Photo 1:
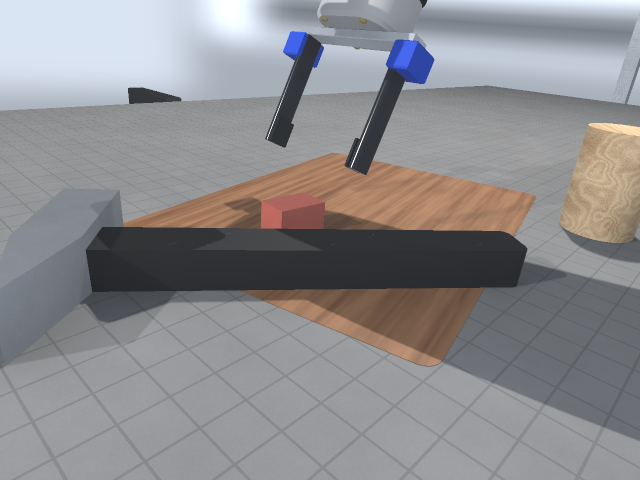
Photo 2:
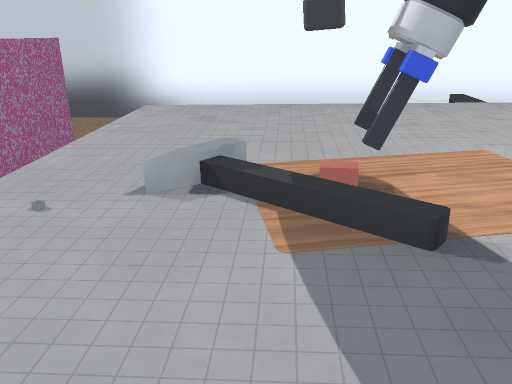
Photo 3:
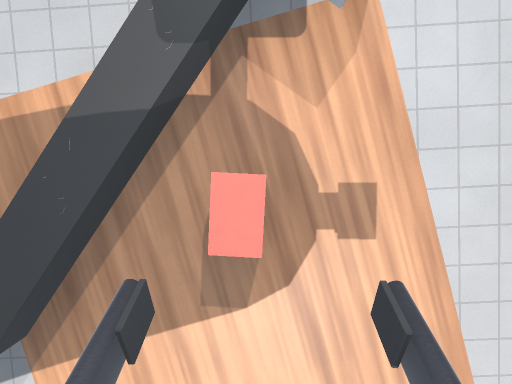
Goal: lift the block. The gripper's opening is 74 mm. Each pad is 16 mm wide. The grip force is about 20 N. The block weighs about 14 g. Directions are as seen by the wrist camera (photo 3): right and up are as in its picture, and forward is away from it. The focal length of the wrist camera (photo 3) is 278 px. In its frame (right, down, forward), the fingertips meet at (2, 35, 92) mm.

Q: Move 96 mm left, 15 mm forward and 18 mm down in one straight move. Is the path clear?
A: Yes

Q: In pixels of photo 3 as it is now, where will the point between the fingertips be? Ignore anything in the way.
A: (13, 327)

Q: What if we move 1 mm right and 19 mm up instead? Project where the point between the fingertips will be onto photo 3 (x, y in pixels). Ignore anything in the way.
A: (264, 239)

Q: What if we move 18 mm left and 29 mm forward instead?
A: (220, 271)
